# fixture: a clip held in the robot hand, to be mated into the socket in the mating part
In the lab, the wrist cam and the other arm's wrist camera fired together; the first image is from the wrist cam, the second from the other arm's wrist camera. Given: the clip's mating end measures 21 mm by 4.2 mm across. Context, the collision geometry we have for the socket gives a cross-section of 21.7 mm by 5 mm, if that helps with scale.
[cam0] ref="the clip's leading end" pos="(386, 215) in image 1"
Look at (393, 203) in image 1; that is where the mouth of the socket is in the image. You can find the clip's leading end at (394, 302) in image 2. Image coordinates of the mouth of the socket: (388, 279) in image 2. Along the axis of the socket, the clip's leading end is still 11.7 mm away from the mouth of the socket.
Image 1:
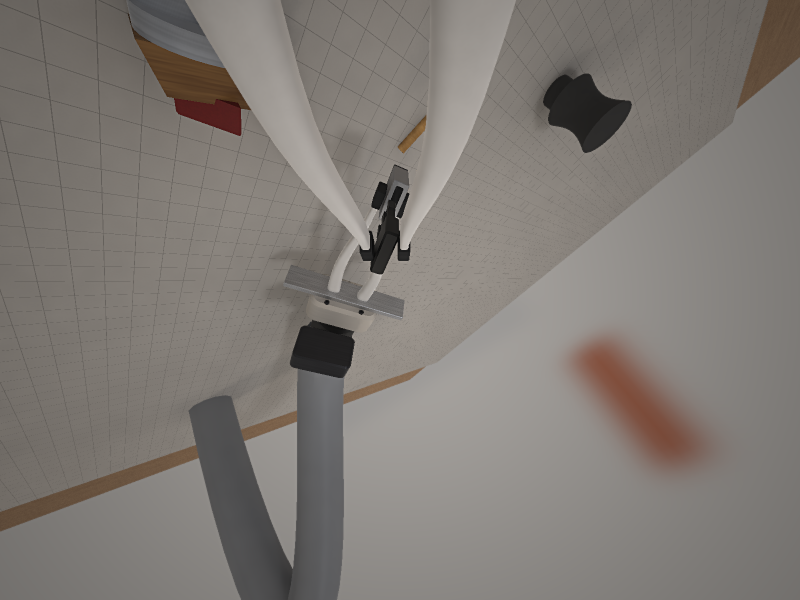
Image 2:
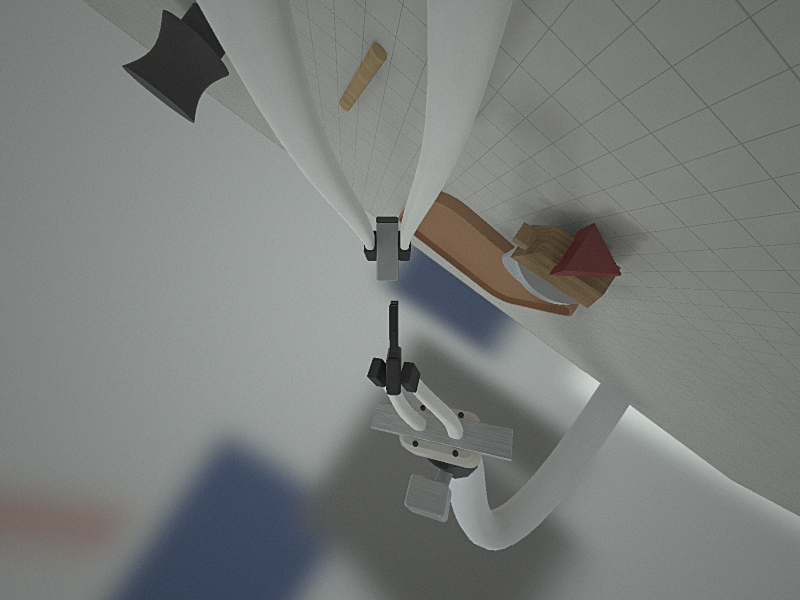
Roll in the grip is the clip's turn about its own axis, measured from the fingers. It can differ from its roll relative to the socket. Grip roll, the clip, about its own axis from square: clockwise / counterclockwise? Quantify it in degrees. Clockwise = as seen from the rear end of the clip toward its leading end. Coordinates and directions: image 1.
22° clockwise

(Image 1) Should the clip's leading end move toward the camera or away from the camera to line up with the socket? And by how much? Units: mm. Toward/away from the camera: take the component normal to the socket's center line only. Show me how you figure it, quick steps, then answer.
Image 1: leading end at (386, 215), socket at (393, 203)
Image 2: leading end at (394, 302), socket at (388, 279)
Let g be the gap along the axis, d the offset away from image 1's camera, and s the offset to the right in image 1
s ≈ -4.0 mm
In image 1 it looks 6.9 mm out along the axis: 0.39 g + 0.92 d + 0.02 s = 6.9
In image 2 it looks 11.9 mm out along the axis: 1.0 g + 0.05 d - 0.02 s = 11.9
Solving: g = 11.7 mm, d = 2.6 mm
Final answer: 2.6 mm toward

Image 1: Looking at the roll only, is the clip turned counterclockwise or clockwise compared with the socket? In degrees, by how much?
1° counterclockwise
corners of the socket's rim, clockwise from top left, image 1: (396, 185), (404, 188), (390, 219), (383, 216)
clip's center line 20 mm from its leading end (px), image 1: (385, 231)
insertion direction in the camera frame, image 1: [-0.01, -0.65, 0.76]
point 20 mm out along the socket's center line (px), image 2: (388, 317)
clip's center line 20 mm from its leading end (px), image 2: (394, 341)
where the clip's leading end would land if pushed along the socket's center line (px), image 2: (394, 279)
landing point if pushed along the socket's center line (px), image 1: (386, 206)
